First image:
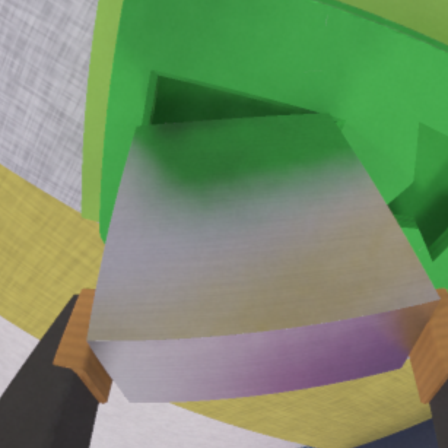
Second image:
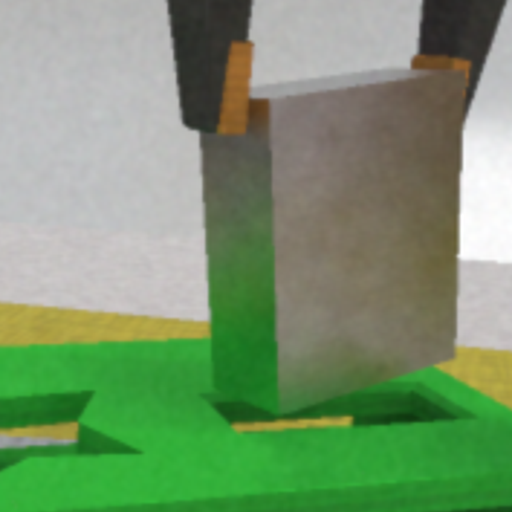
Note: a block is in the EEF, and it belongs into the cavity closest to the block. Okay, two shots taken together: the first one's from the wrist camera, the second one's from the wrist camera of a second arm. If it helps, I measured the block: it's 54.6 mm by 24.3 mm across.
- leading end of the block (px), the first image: (235, 155)
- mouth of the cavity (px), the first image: (238, 137)
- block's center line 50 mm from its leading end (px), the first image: (257, 293)
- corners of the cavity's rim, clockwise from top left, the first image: (156, 77), (337, 124), (309, 190), (143, 151)
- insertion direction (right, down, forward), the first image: [-0.03, -0.54, 0.84]
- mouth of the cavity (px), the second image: (336, 405)
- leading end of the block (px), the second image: (336, 373)
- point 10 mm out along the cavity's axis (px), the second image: (340, 365)
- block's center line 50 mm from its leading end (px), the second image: (334, 159)
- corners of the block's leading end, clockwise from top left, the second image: (213, 388), (383, 337), (455, 358), (279, 415)
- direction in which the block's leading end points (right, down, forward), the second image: [0.07, 0.92, 0.38]
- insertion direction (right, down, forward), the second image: [-0.04, 0.94, 0.34]
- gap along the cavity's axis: 8 mm
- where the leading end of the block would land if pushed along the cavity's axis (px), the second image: (333, 402)
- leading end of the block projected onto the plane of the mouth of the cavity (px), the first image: (236, 143)
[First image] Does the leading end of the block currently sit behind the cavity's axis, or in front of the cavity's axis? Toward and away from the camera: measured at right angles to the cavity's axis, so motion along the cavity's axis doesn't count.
behind
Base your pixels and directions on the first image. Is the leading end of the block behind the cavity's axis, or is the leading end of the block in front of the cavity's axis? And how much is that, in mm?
behind, 2 mm
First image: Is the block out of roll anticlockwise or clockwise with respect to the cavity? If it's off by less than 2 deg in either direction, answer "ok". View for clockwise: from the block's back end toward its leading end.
anticlockwise
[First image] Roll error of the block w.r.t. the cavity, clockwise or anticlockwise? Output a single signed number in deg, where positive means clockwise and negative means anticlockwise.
-17
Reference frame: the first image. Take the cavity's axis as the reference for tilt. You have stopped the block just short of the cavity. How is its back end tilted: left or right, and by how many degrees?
Right, 7°
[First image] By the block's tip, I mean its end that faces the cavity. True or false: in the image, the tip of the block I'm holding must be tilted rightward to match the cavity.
True
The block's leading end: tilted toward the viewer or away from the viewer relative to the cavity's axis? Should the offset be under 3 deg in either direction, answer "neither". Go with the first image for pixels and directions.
neither
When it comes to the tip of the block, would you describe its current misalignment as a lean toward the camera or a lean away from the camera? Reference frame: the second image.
Away
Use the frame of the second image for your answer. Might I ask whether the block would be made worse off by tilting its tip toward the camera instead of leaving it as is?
No
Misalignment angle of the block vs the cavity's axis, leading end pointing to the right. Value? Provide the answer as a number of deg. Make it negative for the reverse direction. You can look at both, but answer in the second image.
+6
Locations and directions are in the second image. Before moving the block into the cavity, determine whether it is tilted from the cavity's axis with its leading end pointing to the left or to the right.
right
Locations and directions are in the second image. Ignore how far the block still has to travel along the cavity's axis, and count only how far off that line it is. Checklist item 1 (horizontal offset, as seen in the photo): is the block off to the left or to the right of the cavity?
Left
